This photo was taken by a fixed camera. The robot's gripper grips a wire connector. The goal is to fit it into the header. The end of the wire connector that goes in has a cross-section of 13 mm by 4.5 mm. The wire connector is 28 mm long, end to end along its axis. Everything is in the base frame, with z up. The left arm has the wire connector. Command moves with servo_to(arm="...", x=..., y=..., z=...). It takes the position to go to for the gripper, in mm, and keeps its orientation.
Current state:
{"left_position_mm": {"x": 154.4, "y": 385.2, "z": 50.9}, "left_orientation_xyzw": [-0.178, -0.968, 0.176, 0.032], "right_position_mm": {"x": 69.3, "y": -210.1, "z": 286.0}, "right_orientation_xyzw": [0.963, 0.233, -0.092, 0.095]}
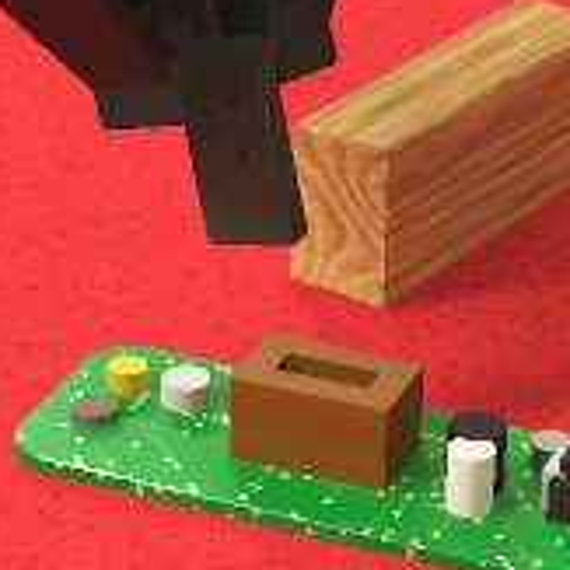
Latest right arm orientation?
[0.963, 0.233, -0.092, 0.095]

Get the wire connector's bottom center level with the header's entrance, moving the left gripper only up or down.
servo_to(arm="left", x=154.4, y=385.2, z=34.5)
